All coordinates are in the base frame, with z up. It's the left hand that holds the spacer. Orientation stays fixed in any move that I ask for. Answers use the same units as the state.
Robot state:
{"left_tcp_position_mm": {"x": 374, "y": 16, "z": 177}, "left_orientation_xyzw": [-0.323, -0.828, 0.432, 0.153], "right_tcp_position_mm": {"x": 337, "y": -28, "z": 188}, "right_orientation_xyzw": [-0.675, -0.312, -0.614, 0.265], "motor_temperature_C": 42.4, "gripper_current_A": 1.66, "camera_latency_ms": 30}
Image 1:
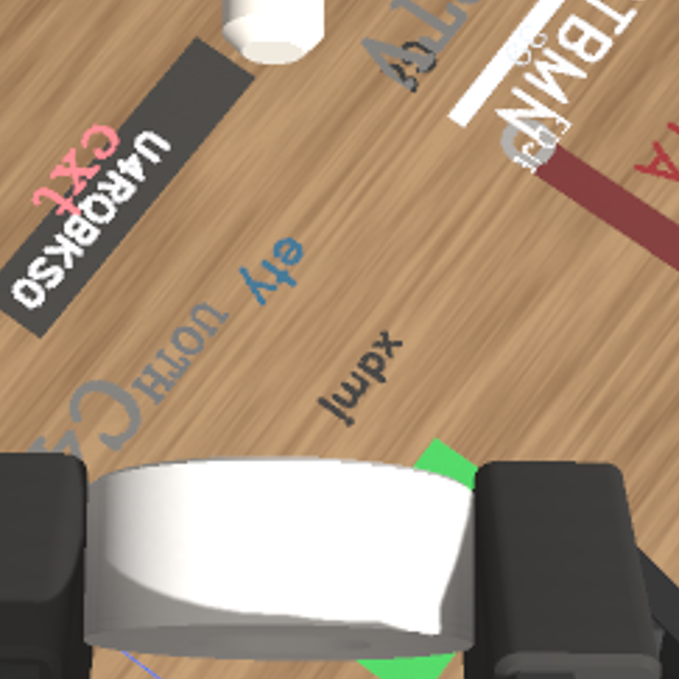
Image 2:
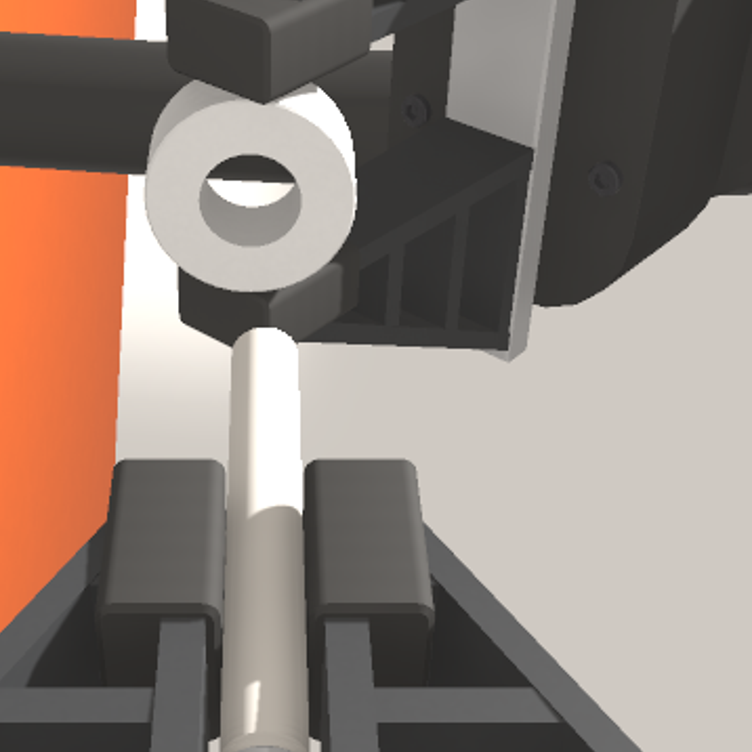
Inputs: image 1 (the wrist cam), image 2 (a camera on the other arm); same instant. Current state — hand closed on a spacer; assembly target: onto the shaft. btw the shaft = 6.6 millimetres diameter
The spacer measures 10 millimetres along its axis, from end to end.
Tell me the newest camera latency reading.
30 ms
